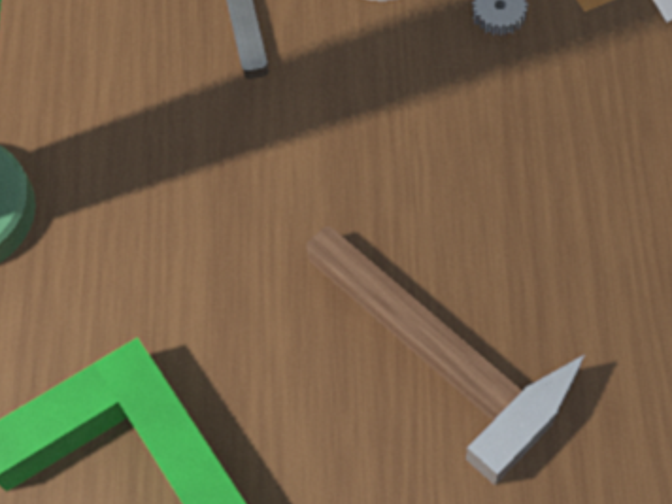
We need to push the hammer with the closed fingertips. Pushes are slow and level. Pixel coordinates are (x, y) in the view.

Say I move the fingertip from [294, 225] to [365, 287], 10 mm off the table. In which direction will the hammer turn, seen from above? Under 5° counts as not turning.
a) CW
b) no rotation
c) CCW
b
